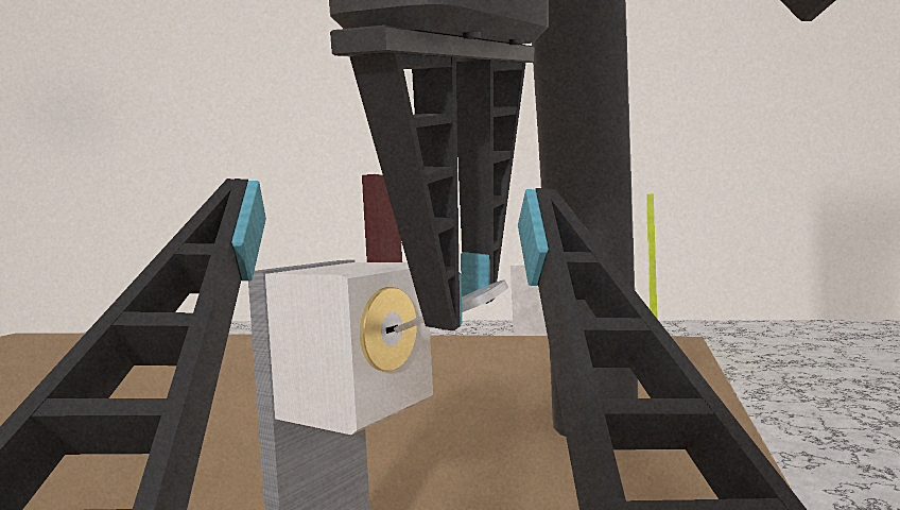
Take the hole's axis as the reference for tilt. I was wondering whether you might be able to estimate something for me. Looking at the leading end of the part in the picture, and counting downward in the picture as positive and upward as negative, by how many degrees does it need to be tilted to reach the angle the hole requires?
-19°

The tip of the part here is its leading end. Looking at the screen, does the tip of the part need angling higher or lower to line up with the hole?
Higher

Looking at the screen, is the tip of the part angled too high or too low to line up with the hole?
Too low

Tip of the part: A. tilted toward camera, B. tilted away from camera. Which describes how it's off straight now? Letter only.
B

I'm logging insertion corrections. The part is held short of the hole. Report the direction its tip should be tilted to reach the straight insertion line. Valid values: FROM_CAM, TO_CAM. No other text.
TO_CAM

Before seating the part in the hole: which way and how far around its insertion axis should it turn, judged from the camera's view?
clockwise 11°
